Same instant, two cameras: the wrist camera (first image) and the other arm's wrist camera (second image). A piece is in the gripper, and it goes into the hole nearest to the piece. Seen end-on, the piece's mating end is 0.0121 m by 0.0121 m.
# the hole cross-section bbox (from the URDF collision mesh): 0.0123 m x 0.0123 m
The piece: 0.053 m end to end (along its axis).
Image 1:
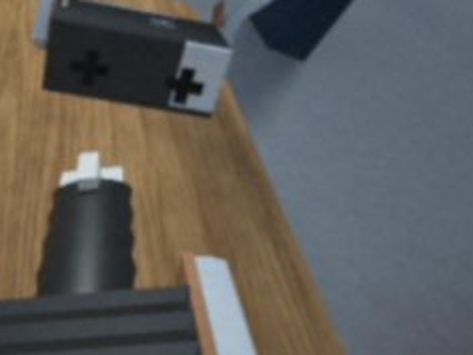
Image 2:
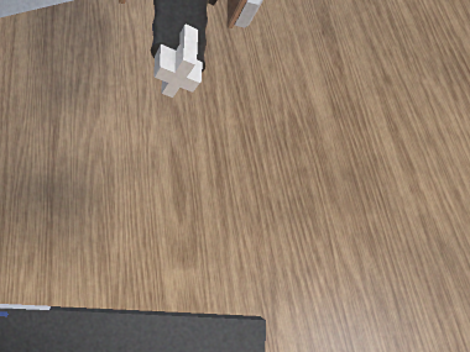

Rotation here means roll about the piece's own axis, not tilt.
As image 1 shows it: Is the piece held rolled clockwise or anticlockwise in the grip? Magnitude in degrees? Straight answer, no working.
10.6 deg anticlockwise
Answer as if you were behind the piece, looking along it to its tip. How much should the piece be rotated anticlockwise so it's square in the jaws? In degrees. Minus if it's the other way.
-10.6
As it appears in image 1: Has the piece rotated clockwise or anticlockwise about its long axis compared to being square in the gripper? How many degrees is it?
10.6 deg anticlockwise
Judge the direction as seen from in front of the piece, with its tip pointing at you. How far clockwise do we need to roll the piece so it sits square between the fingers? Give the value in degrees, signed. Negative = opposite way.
-10.6
